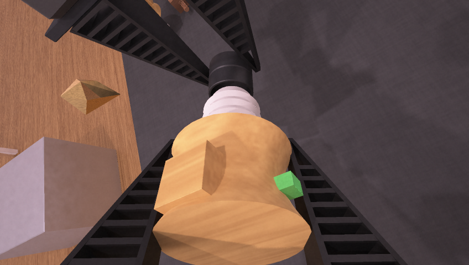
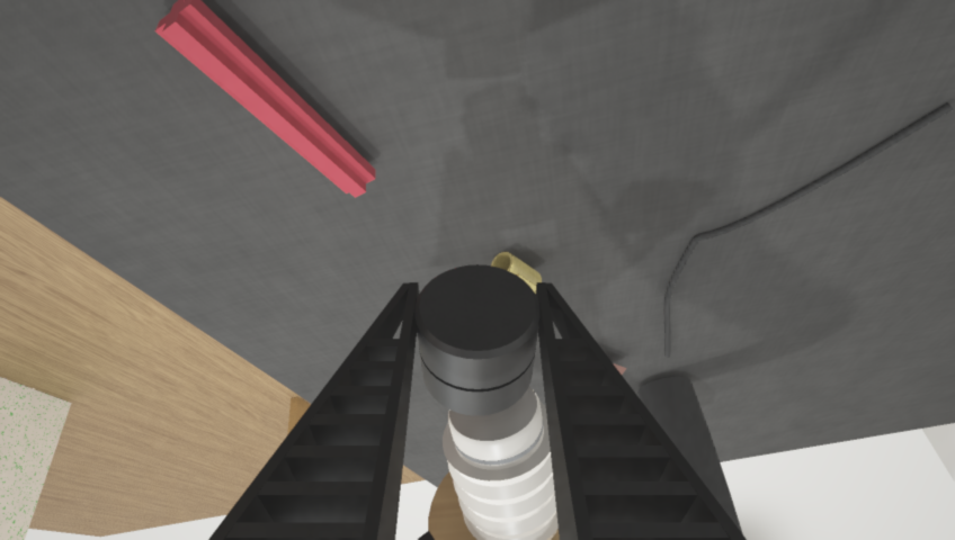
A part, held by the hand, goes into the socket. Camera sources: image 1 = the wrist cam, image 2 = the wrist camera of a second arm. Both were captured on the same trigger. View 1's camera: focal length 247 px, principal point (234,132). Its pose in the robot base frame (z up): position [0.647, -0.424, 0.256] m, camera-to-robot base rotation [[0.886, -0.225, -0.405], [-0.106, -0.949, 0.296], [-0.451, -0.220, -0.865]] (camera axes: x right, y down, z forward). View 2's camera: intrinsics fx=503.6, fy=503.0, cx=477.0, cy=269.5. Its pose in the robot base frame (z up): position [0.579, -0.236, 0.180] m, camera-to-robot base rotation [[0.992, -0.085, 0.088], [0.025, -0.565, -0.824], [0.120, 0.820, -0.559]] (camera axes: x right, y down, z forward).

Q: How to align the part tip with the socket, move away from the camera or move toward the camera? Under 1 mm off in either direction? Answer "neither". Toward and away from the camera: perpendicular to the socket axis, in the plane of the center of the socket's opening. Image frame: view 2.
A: Away
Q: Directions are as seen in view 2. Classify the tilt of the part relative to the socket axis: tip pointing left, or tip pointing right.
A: Left
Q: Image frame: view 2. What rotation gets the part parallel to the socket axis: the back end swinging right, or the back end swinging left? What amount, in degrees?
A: 11° left
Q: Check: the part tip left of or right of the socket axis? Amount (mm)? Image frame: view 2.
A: 4 mm right
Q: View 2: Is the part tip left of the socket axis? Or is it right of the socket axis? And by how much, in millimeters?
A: 4 mm right
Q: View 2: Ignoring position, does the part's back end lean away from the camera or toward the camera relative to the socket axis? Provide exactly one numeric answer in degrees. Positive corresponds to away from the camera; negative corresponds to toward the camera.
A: -15
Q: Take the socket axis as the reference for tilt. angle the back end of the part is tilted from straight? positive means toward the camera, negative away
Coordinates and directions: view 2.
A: +15°
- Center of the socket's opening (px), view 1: (230,94)
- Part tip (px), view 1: (231,103)
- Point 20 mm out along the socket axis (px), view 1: (231,122)
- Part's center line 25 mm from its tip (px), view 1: (231,132)
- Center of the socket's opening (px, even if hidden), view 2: (477,367)
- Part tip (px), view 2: (492,406)
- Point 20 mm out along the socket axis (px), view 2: (477,408)
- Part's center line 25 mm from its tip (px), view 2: (507,470)
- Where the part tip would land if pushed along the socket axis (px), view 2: (493,383)
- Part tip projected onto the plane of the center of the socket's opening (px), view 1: (231,88)
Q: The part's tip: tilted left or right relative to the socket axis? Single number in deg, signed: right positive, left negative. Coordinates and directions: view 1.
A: 0
